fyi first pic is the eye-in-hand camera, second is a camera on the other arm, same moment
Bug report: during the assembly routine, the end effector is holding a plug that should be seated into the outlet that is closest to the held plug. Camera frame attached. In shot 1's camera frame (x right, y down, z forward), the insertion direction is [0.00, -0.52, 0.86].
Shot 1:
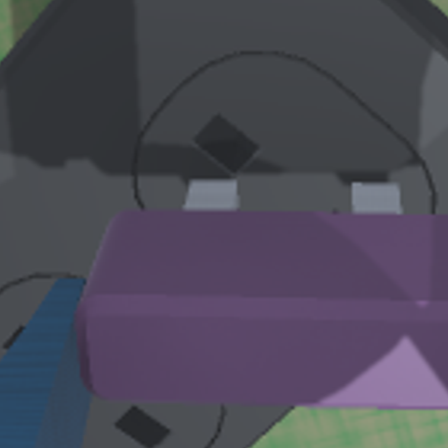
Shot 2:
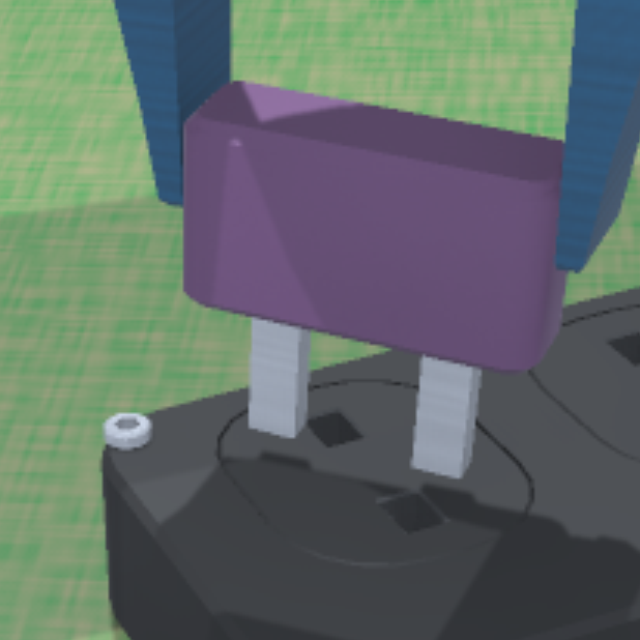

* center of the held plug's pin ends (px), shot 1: (294, 193)
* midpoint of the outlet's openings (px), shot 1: (285, 193)
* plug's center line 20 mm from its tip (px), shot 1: (289, 262)
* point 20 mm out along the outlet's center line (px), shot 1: (285, 262)
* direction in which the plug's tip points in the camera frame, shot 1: [0.04, -0.50, 0.86]
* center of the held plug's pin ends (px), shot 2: (357, 447)
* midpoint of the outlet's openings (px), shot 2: (371, 467)
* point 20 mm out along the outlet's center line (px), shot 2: (376, 326)
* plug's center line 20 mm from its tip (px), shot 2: (368, 306)
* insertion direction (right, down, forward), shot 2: [0.06, 0.75, 0.66]
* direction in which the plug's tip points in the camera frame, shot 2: [0.03, 0.73, 0.69]
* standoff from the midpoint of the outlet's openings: 3.6 mm
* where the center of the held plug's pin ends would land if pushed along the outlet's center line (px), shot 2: (357, 472)
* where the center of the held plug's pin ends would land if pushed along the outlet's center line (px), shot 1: (294, 182)
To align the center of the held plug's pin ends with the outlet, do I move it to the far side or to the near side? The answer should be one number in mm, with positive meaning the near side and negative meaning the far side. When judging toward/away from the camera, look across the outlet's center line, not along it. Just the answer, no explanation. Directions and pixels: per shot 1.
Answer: -1.7
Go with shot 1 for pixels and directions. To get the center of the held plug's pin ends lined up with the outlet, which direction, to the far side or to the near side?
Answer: far side
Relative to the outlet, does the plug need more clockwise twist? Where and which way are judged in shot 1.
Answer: Yes.
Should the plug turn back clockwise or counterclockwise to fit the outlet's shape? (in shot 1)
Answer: clockwise
